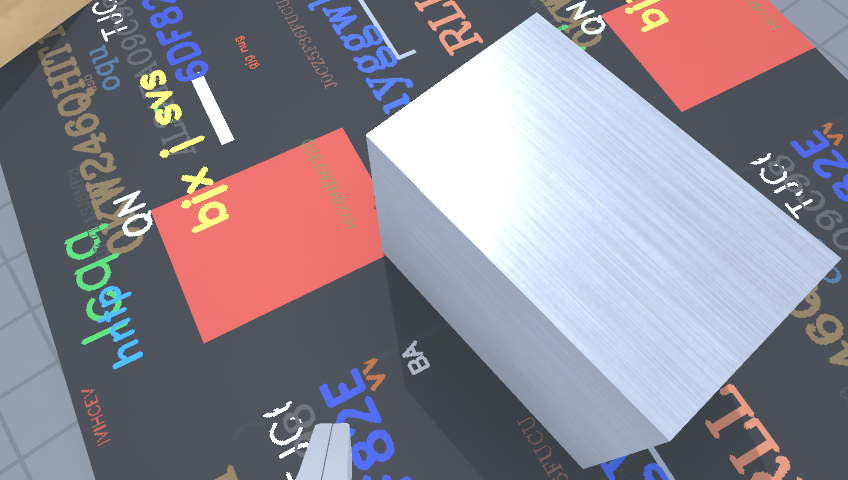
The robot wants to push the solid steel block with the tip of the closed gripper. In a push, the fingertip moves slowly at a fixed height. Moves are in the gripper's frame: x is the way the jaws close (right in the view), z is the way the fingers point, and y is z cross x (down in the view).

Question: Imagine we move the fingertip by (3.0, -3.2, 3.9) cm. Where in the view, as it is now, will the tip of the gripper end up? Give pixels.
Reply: (483, 190)

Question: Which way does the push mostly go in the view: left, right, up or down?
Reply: up

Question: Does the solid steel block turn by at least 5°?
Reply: Yes.

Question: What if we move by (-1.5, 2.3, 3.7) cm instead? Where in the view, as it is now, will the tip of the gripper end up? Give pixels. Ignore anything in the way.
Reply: (297, 401)

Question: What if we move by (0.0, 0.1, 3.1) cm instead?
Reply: (350, 338)
